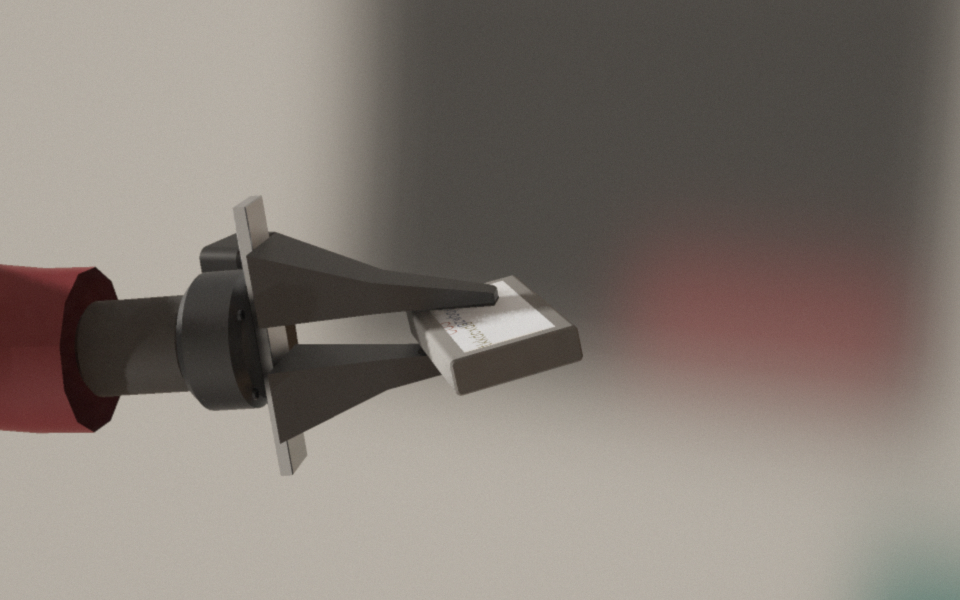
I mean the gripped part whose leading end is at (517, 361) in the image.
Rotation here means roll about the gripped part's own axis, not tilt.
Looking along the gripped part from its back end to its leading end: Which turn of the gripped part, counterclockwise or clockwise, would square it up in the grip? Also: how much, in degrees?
Counterclockwise, 5°
